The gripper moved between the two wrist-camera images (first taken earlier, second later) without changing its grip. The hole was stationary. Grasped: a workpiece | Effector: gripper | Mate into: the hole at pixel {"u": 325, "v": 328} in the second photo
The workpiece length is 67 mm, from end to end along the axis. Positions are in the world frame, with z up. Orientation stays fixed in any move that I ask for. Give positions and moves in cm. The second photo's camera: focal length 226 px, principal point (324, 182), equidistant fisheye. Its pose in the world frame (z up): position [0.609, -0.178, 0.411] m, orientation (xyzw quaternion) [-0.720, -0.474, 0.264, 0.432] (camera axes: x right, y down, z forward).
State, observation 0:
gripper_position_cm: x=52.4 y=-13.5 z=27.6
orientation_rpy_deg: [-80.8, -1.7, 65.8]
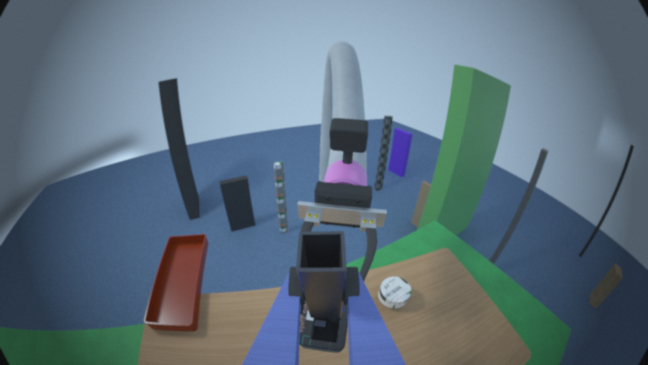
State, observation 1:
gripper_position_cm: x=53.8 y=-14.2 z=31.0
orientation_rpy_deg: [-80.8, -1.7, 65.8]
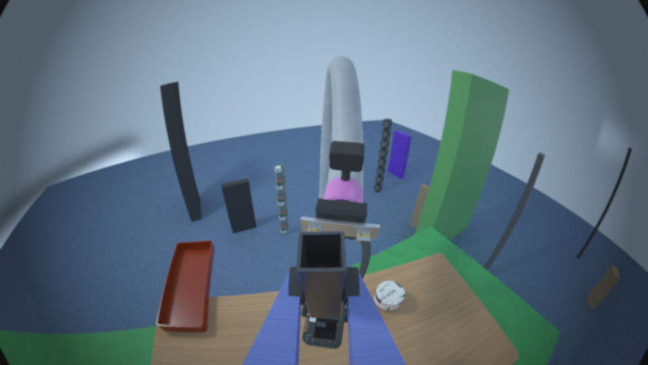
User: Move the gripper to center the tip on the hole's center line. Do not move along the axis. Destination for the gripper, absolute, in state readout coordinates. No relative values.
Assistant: x=54.3 y=-14.5 z=30.9
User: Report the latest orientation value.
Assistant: [-80.8, -1.7, 65.8]
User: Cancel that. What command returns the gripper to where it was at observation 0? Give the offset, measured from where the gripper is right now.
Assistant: x=-1.4 y=0.7 z=-3.4
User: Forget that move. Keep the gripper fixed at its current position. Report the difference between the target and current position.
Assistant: x=0.0 y=0.0 z=0.0
